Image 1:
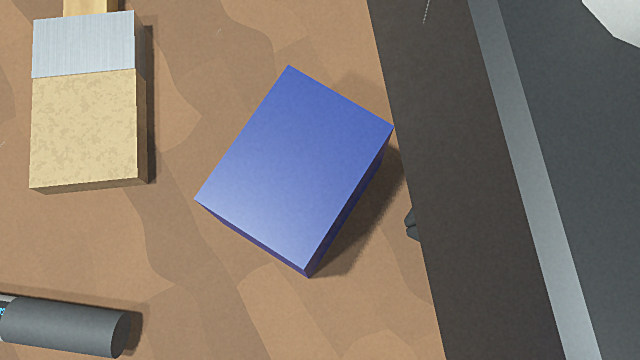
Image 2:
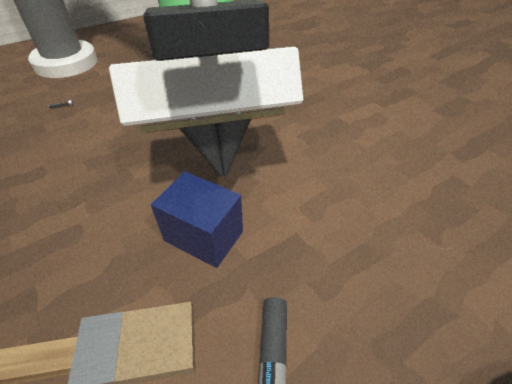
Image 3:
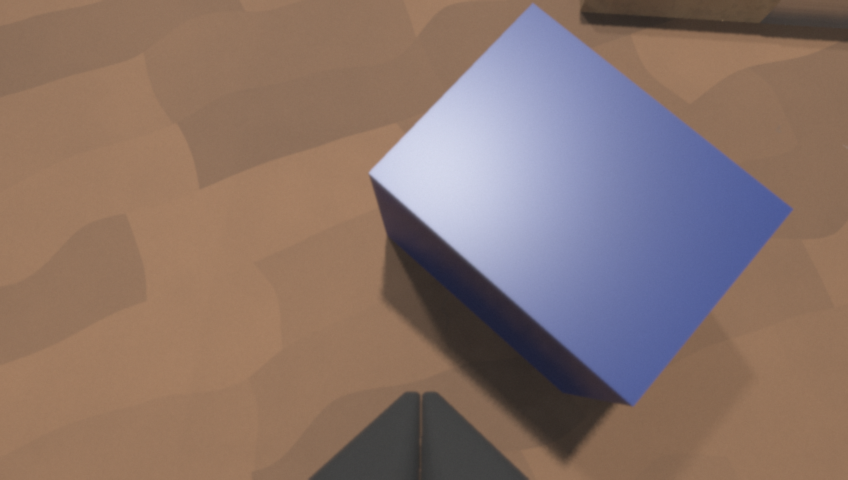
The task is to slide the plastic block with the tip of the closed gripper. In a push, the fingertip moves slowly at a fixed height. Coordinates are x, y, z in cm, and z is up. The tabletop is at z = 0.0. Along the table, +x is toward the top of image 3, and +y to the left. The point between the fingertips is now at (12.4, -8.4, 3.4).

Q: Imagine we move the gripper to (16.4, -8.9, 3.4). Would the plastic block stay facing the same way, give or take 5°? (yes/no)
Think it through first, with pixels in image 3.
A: The push goes from (421, 409) to (445, 180).
In image 3, it goes mostly up.
The center of mass is at (549, 224). Projected to the push's height, it's at (561, 211).
The push's line passes left of the center of mass.
Pushing up, left of the center of mass, turns it clockwise.
Answer: no
